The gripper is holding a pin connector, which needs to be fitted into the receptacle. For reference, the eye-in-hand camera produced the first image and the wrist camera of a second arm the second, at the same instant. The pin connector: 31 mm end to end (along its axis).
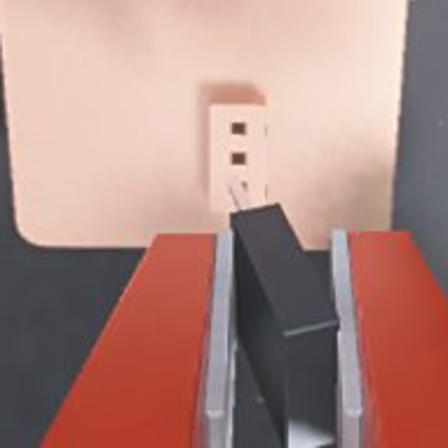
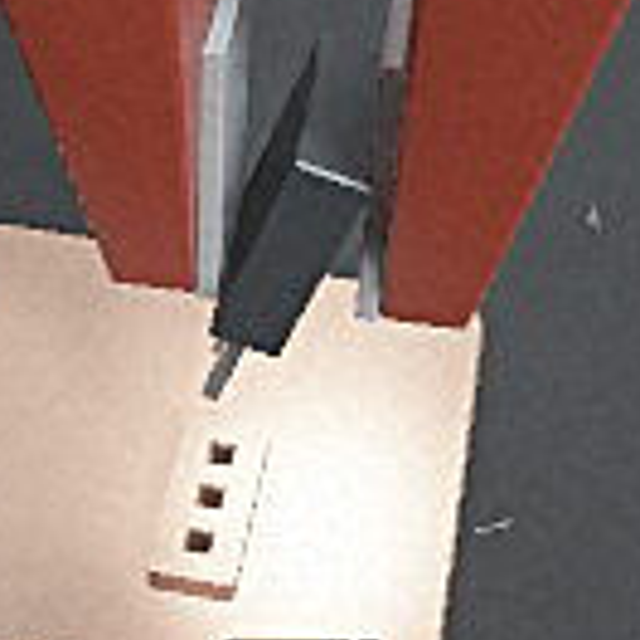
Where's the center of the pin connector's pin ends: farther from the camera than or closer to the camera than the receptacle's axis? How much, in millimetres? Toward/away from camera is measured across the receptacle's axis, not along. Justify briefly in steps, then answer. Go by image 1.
Image 1: tip at (233, 214), receptacle at (237, 160)
Image 2: tip at (220, 348), receptacle at (210, 496)
Let g be the gap along the axis, d the offset away from image 1's camera, and s the offset to the right in image 1
s ≈ -0.2 mm
In image 1 it looks 6.8 mm out along the axis: 0.58 g + 0.82 d = 6.8
In image 2 it looks 12.8 mm out along the axis: 0.59 g - 0.79 d - 0.18 s = 12.8
Solving: g = 16.8 mm, d = -3.6 mm
So: closer, 3.6 mm
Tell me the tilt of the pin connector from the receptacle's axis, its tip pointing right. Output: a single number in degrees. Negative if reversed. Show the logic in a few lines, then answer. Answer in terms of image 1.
Tip at (233, 214)
30 mm back along its center line: (310, 383)
If it were straight, that would be at (224, 399)
The difference has a component of 85.7 px right
At about 9.64 px/mm, that's 85.7 / 9.64 = 8.9 mm
Its back end leans asin(8.9 / 30) = 17° that way, so its tip points left
So: -17
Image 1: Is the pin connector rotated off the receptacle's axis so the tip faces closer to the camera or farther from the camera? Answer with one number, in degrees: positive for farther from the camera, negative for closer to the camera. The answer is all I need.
2
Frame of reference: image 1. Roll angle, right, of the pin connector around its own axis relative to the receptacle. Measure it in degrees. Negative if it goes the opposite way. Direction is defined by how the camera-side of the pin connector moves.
-2
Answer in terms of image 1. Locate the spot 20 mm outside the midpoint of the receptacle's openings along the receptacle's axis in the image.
(233, 253)
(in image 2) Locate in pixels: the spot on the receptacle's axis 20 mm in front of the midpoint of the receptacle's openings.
(213, 355)
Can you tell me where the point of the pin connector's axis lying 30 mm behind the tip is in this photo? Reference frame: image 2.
(342, 114)
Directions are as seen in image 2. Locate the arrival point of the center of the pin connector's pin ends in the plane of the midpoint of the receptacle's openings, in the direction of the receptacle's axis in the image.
(217, 466)
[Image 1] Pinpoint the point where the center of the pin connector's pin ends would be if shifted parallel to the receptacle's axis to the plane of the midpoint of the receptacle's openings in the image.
(237, 139)
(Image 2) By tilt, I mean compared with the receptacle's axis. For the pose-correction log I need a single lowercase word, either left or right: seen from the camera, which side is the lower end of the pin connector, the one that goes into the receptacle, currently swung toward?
left
